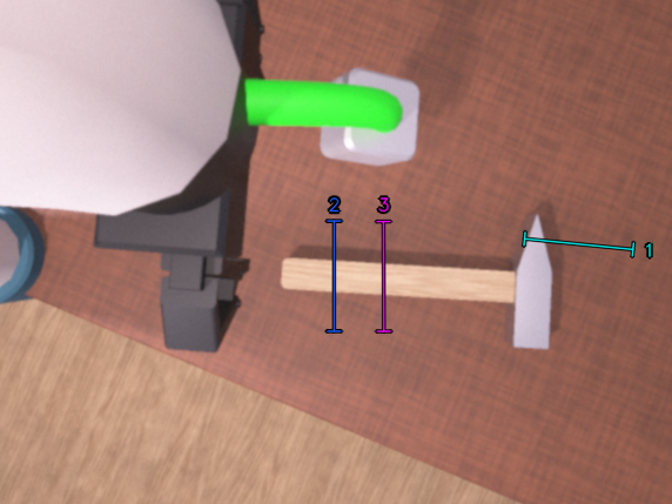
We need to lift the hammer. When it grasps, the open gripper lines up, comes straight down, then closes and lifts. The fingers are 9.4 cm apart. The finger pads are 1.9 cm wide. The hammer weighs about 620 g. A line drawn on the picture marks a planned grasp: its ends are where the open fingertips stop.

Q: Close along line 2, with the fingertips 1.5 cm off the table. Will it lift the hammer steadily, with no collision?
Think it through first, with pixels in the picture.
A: Open fingertips: (334, 220) and (334, 331)
Way in: clear.
The fingers overlap it by 0.6 cm from their tips.
Width at the pads: 2.6 cm
Once gripped, the pads press on it head-on.
Weight: about 620 g
Center of mass: (514, 290), 15.5 cm horizontally from the middle of where it's gripped
That's more twist than the pads can resist.
Answer: No
